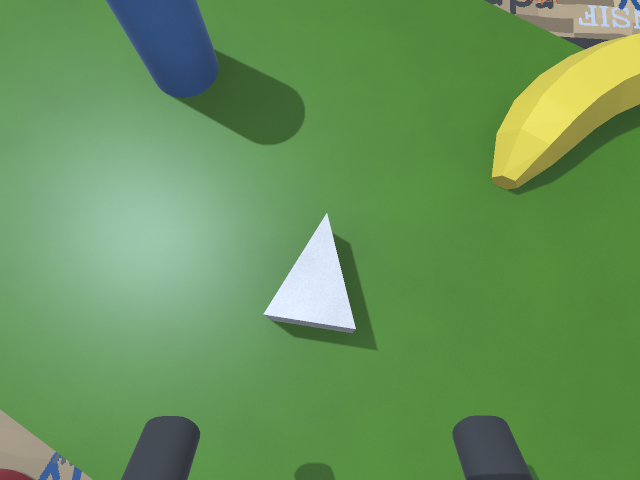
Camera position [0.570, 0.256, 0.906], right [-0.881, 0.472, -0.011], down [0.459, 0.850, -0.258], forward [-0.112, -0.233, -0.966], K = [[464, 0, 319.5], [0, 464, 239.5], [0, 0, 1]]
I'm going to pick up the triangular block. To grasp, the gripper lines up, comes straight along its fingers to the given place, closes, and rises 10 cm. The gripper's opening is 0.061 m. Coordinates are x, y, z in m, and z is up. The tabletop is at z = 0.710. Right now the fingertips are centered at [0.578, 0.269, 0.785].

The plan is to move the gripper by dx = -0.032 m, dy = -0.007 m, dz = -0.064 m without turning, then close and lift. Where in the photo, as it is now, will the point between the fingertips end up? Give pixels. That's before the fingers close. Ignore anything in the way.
[391, 348]

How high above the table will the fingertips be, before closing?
0.011 m

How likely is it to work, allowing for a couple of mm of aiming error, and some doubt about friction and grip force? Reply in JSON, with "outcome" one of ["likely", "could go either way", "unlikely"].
{"outcome": "unlikely"}
